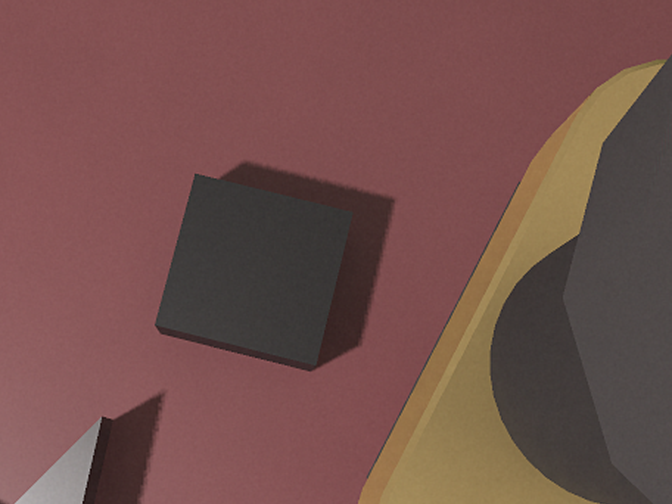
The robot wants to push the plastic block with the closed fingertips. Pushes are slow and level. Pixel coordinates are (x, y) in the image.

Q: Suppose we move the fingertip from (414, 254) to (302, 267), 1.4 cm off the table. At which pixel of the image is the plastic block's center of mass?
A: (254, 274)

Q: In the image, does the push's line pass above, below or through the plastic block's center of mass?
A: Through it

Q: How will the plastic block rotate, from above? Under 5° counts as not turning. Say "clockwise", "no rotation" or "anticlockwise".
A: no rotation
